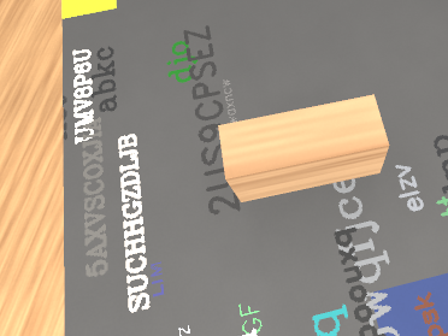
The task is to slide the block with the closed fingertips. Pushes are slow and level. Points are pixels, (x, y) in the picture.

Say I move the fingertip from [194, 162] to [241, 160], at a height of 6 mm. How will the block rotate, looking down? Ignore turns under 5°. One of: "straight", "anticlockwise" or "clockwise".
straight
